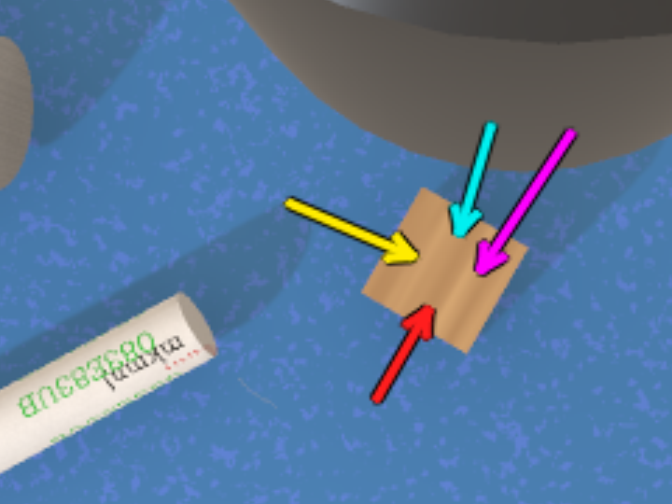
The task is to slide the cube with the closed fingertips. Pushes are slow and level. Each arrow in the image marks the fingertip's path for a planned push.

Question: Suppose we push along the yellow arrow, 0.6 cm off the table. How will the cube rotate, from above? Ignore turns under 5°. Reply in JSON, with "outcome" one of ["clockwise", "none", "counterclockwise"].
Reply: {"outcome": "none"}
